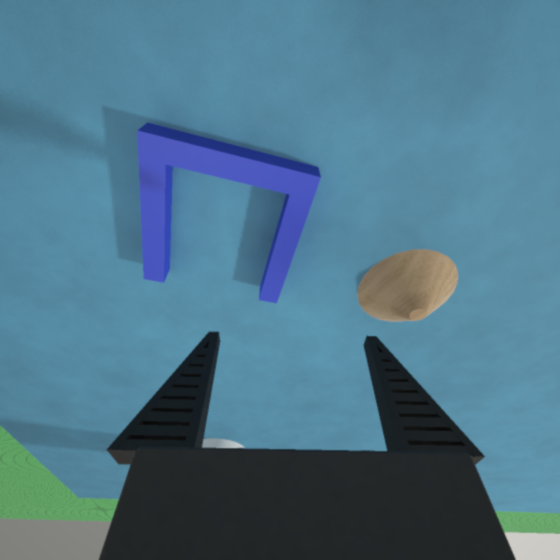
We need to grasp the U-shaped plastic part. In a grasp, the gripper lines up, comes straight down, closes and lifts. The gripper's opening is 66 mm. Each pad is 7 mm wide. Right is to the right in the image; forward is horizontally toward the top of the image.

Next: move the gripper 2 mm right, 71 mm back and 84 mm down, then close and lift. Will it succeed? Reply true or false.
false

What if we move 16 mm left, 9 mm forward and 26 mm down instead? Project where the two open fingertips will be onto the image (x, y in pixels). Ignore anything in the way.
(193, 284) and (325, 288)

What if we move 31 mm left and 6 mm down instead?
(156, 325) and (297, 329)

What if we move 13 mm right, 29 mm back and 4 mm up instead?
(252, 379) and (382, 382)

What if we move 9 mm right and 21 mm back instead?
(242, 363) and (374, 366)

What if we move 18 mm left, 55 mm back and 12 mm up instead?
(195, 420) and (317, 423)

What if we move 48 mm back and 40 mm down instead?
(238, 334) and (339, 337)

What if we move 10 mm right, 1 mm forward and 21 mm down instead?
(245, 301) and (376, 305)
